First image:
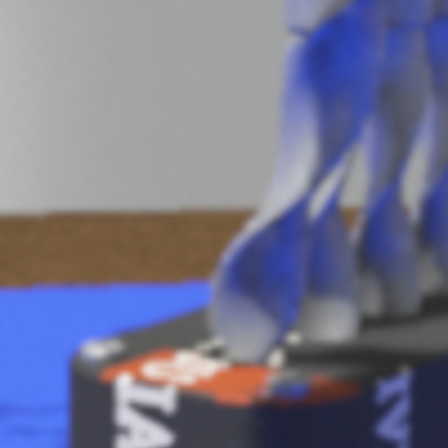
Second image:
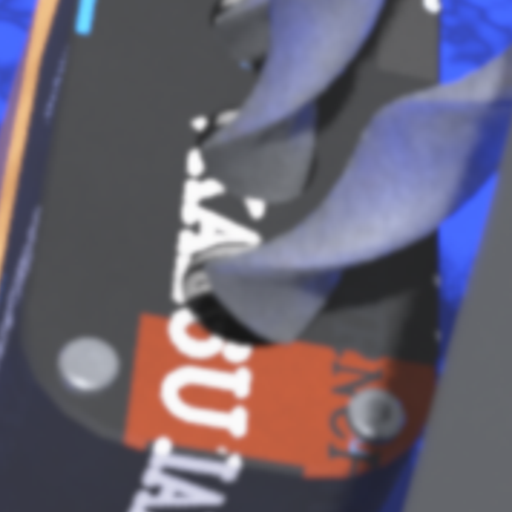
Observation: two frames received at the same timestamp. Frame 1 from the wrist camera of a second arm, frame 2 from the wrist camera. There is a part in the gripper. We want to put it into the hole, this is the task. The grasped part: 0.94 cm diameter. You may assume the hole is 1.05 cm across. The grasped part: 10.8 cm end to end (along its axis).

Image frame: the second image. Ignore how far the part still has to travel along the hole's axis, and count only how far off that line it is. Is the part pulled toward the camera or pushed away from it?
pulled
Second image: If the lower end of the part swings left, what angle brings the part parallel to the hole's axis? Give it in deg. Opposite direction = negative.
-19.8
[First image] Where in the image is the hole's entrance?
(247, 354)
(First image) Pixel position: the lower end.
(238, 343)
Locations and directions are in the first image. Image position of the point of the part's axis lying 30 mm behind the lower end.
(331, 84)
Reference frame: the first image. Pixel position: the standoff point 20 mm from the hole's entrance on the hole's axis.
(252, 166)
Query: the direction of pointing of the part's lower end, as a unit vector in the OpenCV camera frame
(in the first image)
[-0.36, 0.86, 0.36]
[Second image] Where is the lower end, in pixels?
(250, 302)
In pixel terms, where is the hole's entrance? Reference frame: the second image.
(245, 293)
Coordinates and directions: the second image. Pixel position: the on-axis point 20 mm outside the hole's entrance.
(313, 131)
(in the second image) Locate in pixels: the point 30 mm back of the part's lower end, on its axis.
(491, 100)
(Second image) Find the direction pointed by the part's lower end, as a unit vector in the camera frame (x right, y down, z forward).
[-0.64, 0.58, 0.50]
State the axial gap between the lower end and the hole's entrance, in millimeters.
2 mm
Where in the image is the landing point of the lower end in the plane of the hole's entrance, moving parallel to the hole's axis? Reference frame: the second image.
(244, 315)
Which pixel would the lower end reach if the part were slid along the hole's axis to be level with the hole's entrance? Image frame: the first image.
(237, 359)
